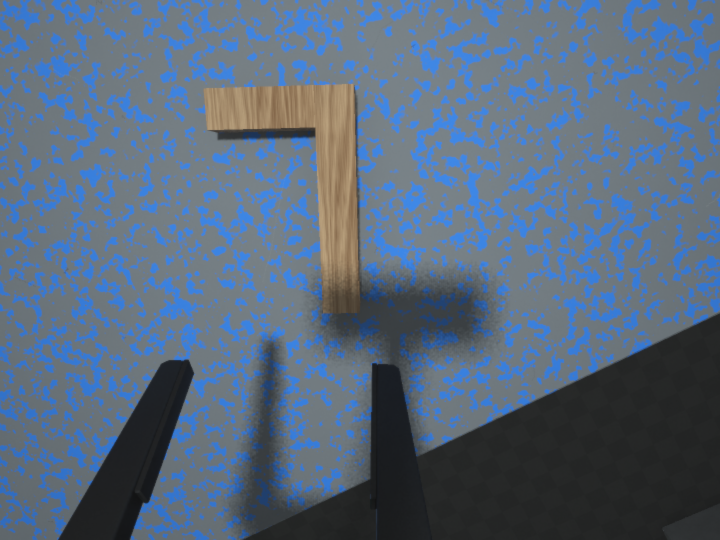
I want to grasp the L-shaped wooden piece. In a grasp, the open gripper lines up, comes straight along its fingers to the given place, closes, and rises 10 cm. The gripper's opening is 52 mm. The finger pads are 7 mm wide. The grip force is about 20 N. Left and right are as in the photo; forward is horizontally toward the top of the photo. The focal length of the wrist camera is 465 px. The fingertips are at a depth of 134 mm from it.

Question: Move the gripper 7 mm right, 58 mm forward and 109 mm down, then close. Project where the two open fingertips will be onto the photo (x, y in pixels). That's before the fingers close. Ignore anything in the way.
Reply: (282, 165) and (388, 166)

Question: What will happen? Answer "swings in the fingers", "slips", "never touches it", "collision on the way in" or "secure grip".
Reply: secure grip
